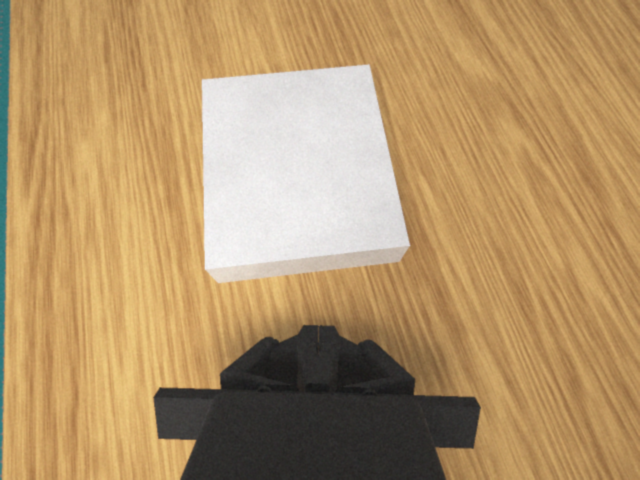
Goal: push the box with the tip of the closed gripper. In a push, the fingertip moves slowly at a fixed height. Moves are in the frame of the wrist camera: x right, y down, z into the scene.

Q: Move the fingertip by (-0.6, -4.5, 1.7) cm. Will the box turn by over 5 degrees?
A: No

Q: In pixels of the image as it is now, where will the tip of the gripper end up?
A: (305, 243)

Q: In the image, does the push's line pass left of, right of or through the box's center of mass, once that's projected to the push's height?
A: Through it

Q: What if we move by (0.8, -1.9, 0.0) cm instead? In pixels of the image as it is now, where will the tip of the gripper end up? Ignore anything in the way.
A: (336, 300)
